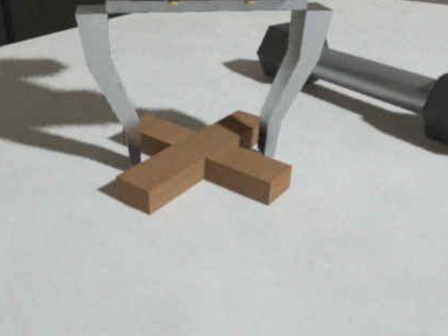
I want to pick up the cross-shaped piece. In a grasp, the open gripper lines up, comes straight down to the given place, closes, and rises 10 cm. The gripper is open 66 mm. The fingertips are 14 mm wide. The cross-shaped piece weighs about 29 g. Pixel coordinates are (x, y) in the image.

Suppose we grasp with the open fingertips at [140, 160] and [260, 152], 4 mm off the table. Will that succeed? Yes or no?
Yes
